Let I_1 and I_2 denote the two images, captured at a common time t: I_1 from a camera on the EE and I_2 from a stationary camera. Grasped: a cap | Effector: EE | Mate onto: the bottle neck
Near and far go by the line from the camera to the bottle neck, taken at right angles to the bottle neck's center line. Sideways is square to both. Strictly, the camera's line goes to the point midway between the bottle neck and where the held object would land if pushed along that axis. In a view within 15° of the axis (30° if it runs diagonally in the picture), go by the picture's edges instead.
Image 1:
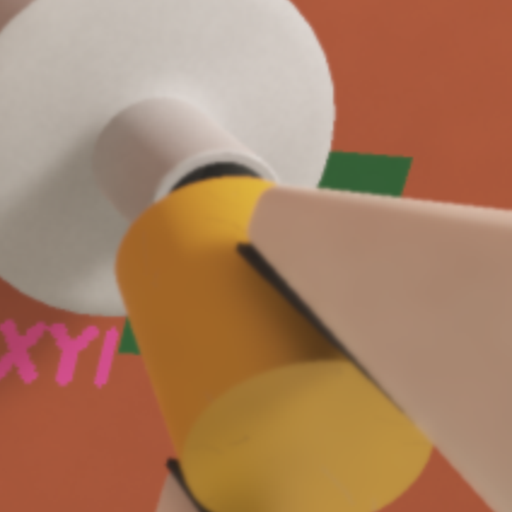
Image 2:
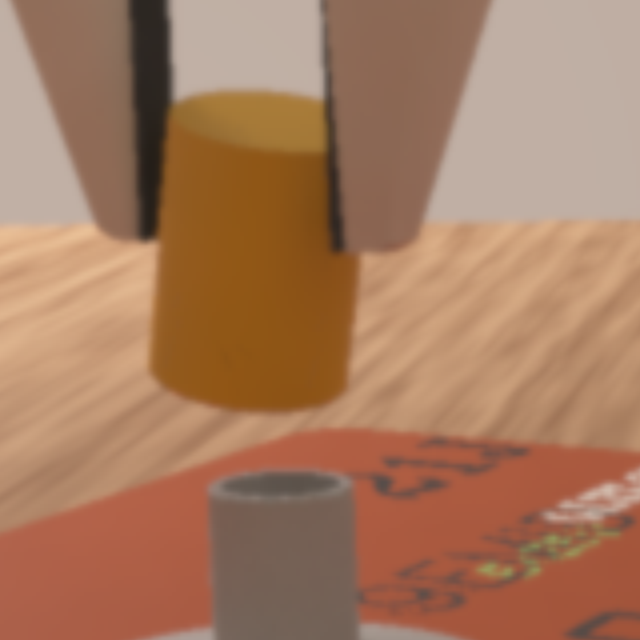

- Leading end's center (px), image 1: (218, 257)
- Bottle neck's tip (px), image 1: (215, 214)
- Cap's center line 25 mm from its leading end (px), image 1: (305, 450)
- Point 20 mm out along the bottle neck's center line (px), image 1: (313, 306)
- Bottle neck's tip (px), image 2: (280, 484)
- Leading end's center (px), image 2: (247, 376)
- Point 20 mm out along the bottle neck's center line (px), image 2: (272, 276)
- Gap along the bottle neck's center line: 11.3 mm
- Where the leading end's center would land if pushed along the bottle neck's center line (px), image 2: (252, 494)
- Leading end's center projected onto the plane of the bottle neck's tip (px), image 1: (169, 209)

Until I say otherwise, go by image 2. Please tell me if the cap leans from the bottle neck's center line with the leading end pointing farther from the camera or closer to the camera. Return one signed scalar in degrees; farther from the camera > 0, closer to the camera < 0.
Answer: 12

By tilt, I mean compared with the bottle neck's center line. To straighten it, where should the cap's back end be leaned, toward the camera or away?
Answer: It should be leaned away from the camera.

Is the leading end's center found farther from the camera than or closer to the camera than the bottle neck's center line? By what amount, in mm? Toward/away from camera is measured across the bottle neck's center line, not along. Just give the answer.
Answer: Closer, 4.0 mm

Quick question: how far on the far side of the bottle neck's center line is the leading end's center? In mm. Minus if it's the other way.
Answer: -4.0

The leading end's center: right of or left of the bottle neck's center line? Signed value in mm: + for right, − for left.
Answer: -2.7

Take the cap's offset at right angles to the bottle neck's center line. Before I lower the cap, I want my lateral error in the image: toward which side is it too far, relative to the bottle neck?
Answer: The left.
